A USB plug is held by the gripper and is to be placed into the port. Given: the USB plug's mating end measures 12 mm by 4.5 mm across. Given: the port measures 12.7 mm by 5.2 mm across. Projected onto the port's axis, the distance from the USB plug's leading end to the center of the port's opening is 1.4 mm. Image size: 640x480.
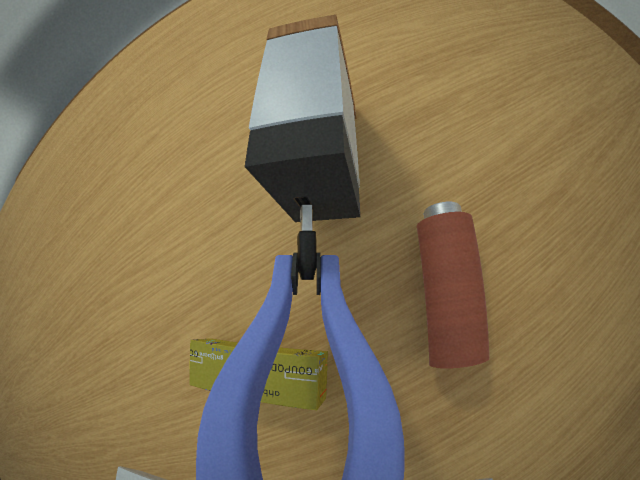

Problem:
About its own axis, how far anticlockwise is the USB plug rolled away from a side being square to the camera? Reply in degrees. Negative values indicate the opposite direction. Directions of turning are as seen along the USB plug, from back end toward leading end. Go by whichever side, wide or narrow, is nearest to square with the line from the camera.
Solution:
-5
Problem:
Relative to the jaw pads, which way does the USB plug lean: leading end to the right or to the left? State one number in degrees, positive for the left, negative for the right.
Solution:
+1
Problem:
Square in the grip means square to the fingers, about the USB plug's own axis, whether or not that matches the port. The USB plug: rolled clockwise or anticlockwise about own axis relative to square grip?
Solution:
clockwise
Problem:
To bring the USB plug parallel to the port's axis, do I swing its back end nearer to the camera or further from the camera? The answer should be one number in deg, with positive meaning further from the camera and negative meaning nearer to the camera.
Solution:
-10
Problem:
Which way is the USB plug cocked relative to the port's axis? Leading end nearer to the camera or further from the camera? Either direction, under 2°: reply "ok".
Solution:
nearer
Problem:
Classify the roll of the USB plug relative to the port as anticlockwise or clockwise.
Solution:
clockwise
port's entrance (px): (303, 203)
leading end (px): (305, 207)
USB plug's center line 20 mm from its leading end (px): (306, 250)
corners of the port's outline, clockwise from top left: (294, 198), (305, 196), (312, 207), (302, 208)
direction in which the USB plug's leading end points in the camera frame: [-0.02, -0.99, 0.11]
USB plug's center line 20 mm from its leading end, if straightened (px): (305, 249)
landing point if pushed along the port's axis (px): (305, 204)
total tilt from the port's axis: 10°
